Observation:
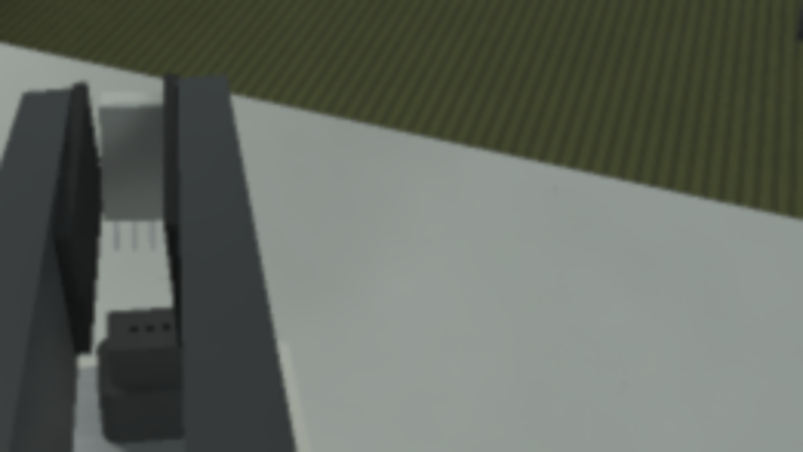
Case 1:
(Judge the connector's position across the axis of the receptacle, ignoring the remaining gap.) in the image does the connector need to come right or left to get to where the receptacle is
right
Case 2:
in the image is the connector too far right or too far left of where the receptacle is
too far left
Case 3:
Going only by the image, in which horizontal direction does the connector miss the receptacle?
Leftward
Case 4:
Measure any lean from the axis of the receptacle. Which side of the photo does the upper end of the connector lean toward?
The right.
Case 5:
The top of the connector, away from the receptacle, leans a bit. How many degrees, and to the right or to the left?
2.3° to the right
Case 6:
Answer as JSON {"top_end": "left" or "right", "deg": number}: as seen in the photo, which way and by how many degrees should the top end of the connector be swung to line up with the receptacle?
{"top_end": "left", "deg": 2.3}
